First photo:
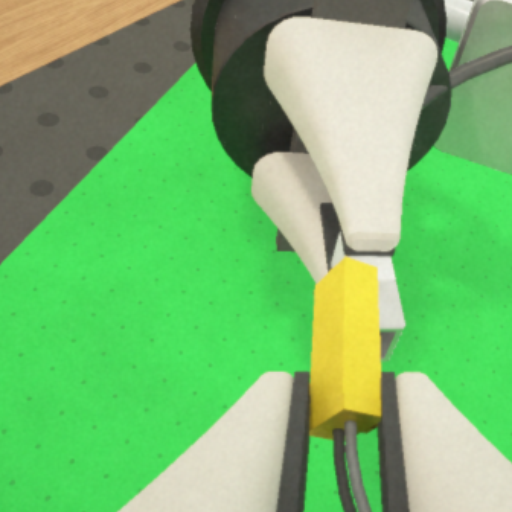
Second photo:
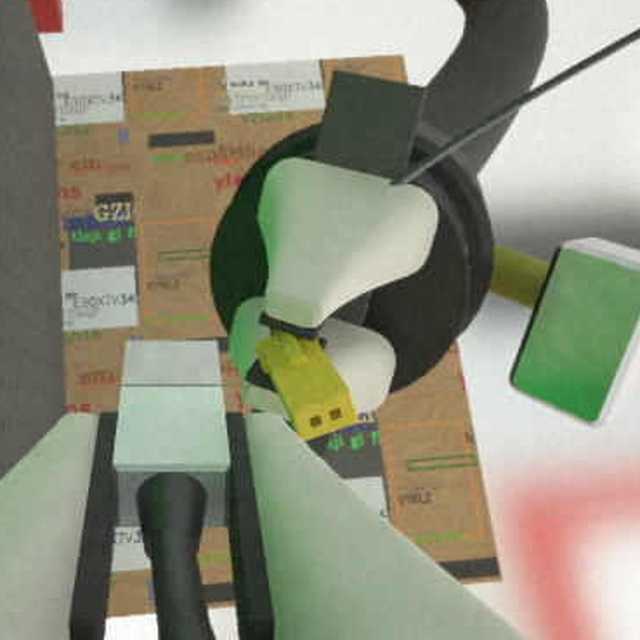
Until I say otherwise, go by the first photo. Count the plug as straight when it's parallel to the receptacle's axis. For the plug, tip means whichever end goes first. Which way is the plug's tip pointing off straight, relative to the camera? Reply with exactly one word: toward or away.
toward
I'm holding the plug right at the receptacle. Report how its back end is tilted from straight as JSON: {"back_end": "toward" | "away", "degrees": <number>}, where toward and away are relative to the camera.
{"back_end": "away", "degrees": 3}
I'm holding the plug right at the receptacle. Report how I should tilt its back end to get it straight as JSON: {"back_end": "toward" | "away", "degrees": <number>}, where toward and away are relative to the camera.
{"back_end": "toward", "degrees": 3}
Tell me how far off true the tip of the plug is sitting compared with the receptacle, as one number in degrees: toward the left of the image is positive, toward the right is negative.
-8°
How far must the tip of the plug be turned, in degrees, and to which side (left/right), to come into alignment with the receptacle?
8 degrees, left
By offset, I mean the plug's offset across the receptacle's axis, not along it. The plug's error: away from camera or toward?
Toward the camera.
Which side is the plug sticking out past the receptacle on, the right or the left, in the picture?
left
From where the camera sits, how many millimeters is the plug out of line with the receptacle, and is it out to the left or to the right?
2.7 mm, to the left
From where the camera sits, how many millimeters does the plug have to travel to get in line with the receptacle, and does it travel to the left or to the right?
2.7 mm, to the right
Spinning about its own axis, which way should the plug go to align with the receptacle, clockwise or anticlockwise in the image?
It should go anticlockwise.
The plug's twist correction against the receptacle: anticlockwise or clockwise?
The twist correction is anticlockwise.
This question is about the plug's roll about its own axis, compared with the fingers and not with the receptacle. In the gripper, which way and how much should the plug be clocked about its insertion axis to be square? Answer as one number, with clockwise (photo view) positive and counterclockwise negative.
-29°
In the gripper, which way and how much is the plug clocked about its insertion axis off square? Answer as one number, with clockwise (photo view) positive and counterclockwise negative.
29°
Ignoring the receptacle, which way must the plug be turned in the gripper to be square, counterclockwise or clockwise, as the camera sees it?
It must be turned counterclockwise in the gripper.
